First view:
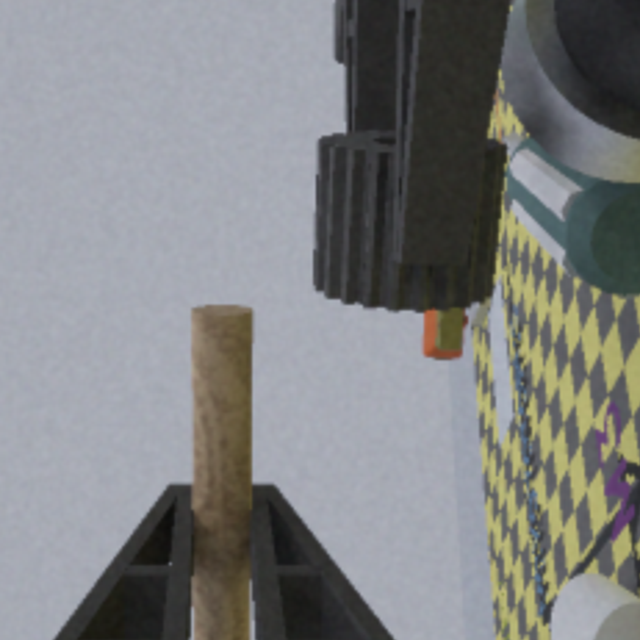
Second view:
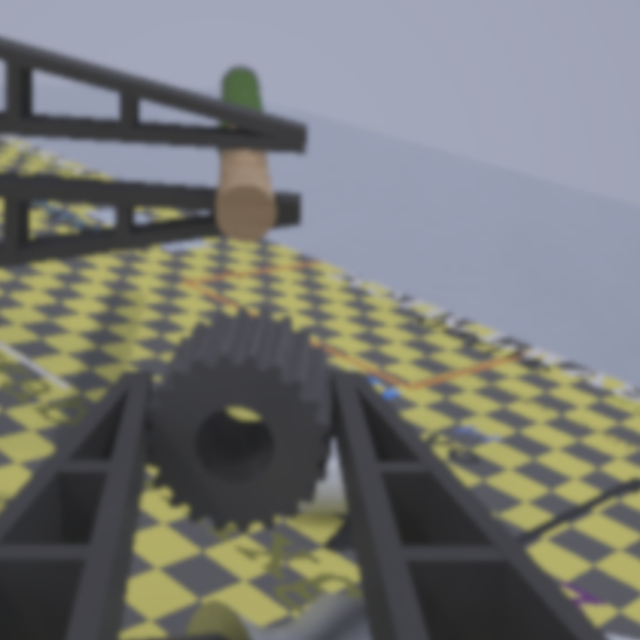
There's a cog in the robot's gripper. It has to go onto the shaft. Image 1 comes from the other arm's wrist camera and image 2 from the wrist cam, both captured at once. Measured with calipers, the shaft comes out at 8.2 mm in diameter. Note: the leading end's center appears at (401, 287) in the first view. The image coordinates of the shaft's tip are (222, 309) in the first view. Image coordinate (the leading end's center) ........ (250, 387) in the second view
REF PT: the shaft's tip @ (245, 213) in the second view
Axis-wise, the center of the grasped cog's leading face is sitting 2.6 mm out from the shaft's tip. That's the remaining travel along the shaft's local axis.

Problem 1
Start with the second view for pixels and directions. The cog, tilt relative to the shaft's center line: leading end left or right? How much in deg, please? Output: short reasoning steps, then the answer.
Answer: Leading end at (250, 387)
10 mm back along its center line: (242, 415)
If it were straight, that would be at (251, 416)
The difference has a component of 9.0 px left
At about 7.64 px/mm, that's 9.0 / 7.64 = 1.2 mm
Its back end leans asin(1.2 / 10) = 7° that way, so its leading end points right
So: 7° right

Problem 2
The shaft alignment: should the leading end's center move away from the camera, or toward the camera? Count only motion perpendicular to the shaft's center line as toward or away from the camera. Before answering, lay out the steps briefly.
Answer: The second view: leading end at (250, 387), shaft at (245, 213)
The first view: leading end at (401, 287), shaft at (222, 309)
Let g be the gap along the axis, d the offset away from the second view's camera, and s the offset to the right in the second view
s ≈ -0.3 mm
In the second view it looks 24.1 mm out along the axis: 0.22 g + 0.97 d = 24.1
In the first view it looks 3.0 mm out along the axis: 0.98 g + 0.02 d + 0.17 s = 3.0
Solving: g = 2.6 mm, d = 24.3 mm
So: toward

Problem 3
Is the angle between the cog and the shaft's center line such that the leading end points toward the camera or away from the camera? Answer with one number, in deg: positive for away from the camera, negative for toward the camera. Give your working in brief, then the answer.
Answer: If it were straight, the cog would be seen about 22° from end-on
It's seen about 22° from end-on
Its back end leans 22 - 22 = 0°
So: 0

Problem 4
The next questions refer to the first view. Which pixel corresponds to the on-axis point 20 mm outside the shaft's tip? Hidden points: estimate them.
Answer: (222, 155)

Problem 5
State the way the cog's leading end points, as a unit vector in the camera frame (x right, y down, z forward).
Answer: [0.00, 0.94, 0.33]

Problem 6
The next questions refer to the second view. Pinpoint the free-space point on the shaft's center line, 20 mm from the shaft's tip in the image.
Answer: (247, 251)

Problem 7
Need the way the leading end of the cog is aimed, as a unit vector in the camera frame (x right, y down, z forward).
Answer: [0.13, -0.22, 0.97]

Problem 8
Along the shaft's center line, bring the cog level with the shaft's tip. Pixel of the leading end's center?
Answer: (250, 380)

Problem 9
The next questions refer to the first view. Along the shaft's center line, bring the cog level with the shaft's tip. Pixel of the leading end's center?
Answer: (400, 306)

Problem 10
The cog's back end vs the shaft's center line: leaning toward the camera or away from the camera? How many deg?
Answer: 7° toward

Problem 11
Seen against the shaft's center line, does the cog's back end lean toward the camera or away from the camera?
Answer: toward

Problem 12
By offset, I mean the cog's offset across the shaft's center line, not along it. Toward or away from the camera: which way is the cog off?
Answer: Away from the camera

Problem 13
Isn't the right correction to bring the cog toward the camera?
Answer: Yes
